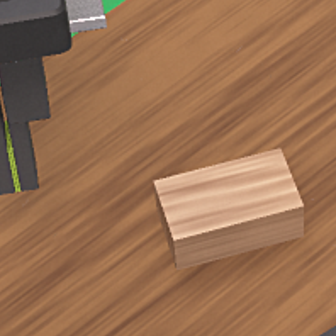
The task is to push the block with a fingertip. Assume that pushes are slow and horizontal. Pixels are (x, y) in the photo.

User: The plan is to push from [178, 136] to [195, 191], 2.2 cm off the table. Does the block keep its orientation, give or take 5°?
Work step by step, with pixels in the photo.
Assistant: In the photo, it goes mostly down.
The center of mass is at [229, 208]. Projected to the push's height, it's at [228, 198].
The push's line passes left of the center of mass.
Pushing down, left of the center of mass, turns it counterclockwise.
Answer: No.
